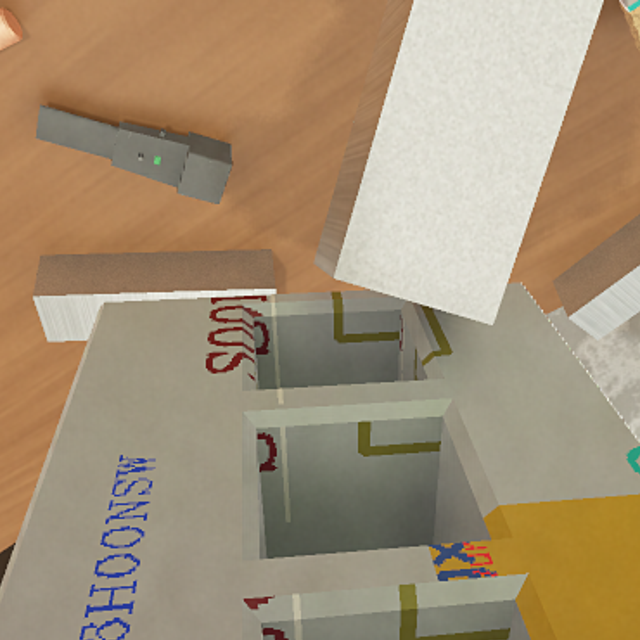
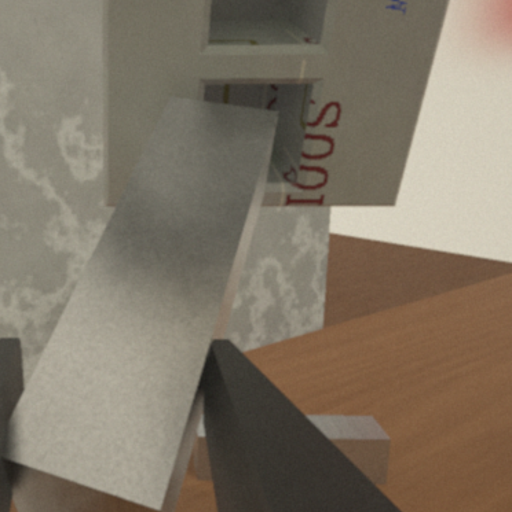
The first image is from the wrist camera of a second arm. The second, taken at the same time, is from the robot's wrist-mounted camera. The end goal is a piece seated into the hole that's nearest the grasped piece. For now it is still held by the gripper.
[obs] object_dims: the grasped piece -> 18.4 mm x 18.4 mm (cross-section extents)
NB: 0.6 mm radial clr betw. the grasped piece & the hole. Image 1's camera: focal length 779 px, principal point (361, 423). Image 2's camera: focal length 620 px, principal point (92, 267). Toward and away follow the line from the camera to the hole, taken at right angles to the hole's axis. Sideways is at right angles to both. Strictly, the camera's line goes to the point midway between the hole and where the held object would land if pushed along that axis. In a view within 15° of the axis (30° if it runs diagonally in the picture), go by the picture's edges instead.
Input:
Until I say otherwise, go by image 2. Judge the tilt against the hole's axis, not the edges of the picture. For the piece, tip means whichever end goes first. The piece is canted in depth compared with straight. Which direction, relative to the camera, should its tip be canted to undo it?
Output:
Away from the camera
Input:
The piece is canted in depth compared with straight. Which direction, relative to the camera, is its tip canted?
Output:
Toward the camera
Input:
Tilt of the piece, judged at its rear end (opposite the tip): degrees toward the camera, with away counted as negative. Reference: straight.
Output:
-6°
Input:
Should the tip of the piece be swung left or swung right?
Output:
It should be swung left.
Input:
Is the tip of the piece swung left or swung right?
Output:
It's swung right.
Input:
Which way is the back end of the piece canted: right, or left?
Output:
It's canted left.
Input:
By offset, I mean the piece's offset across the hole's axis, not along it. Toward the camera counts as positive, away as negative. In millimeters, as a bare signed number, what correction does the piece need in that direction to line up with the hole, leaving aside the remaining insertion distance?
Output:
-3.9
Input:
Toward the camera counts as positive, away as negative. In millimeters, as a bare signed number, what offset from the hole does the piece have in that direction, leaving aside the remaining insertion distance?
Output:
3.9
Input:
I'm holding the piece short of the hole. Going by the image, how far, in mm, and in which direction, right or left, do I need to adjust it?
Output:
6.3 mm, right
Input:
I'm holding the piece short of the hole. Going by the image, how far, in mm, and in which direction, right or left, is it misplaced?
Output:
6.3 mm, left
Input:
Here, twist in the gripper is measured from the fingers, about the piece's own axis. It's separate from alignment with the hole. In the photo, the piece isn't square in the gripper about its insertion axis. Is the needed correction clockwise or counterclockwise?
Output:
Clockwise
